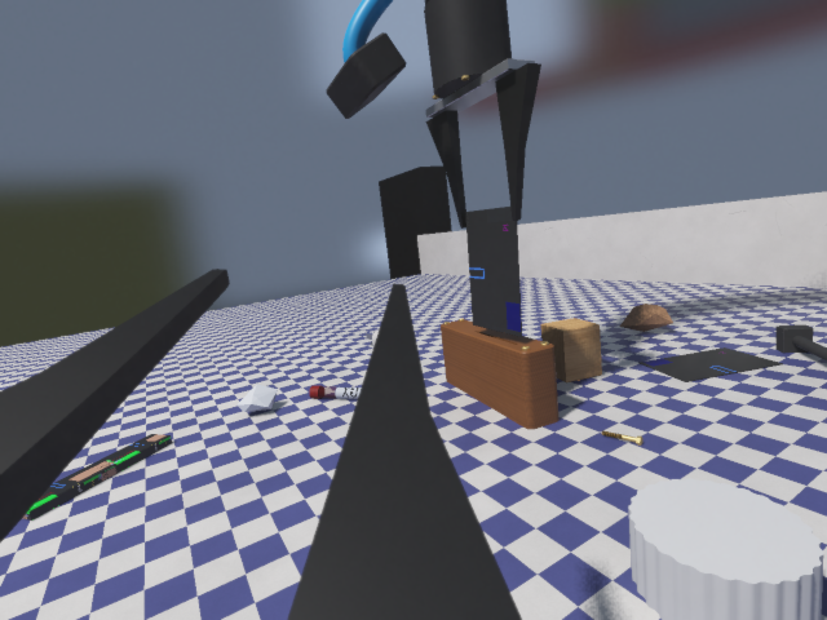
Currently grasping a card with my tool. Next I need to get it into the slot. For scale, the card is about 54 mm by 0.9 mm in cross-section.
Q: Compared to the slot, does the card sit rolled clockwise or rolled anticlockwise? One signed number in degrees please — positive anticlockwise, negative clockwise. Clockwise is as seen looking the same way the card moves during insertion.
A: 7
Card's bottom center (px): [495, 330]
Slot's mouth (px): [495, 337]
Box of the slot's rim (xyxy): [474, 331, 519, 344]
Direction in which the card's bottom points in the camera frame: [0.09, 0.98, 0.17]
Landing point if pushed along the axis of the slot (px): [496, 339]
